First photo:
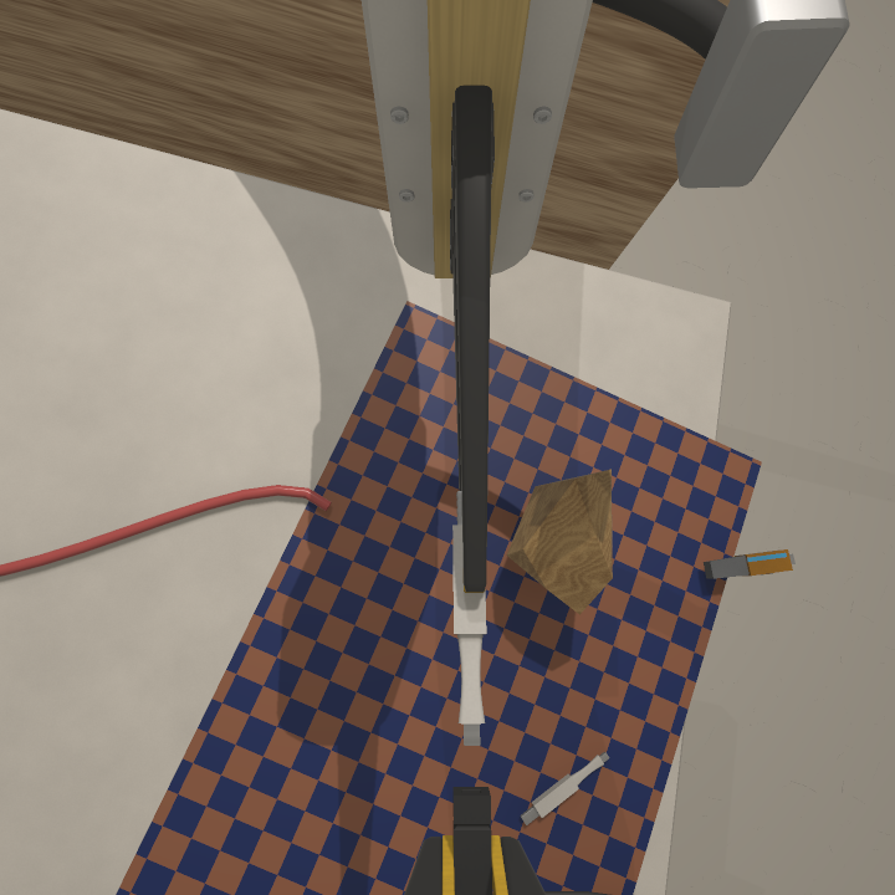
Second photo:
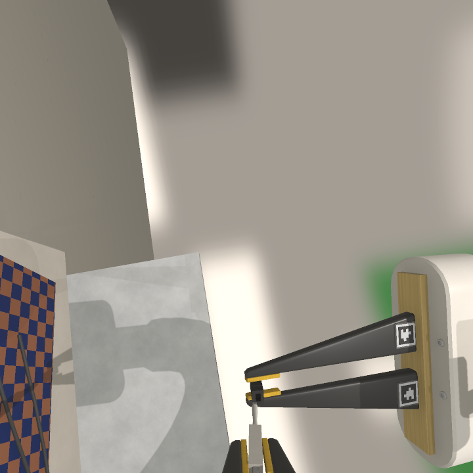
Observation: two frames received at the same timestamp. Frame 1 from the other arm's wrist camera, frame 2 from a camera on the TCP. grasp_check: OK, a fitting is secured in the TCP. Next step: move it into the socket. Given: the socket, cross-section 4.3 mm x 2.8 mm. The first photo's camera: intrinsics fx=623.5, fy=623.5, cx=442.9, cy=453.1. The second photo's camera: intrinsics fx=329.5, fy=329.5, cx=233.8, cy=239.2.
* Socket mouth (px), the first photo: (471, 791)
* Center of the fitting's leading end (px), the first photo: (472, 744)
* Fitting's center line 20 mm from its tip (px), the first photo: (470, 654)
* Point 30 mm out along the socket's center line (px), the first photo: (470, 651)
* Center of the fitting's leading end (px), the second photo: (254, 405)
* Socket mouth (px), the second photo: (258, 397)
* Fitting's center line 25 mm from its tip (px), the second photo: (255, 433)
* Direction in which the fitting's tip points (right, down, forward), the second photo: [0.05, -0.01, 1.00]
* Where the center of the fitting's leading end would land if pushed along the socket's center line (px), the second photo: (253, 397)
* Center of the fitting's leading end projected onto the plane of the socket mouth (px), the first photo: (472, 788)
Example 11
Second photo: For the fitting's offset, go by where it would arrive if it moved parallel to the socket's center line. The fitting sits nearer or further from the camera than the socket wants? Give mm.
Nearer, 0.6 mm.
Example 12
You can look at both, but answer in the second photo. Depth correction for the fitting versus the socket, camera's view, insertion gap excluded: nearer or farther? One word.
farther
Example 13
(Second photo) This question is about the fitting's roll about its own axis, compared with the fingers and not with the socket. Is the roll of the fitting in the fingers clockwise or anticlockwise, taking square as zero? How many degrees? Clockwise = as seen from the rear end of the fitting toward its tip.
Can't tell exactly from this view: probably between 24.0° clockwise and 12.0° anticlockwise. A closer look or another angle would help.
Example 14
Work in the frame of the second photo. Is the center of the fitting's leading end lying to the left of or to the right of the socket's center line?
Left
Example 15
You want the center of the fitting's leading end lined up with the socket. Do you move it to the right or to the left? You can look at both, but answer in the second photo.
Right
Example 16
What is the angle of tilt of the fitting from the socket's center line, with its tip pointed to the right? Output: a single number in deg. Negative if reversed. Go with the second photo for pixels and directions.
4.0
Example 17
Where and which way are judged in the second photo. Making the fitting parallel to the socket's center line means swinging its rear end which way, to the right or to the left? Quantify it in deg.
4.0° right
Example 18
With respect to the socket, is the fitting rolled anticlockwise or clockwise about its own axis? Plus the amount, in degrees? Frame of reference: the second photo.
Can't tell exactly from this view: somewhere between 30.0° clockwise and 5.0° anticlockwise. I'd look again from closer, or from another side.
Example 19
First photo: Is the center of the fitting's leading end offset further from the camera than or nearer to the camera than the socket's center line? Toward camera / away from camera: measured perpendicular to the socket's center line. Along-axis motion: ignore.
Further
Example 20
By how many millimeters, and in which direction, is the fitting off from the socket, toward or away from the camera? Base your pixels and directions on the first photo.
2.6 mm away from the camera
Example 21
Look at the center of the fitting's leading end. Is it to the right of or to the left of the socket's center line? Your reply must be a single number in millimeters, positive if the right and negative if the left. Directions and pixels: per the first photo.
0.2
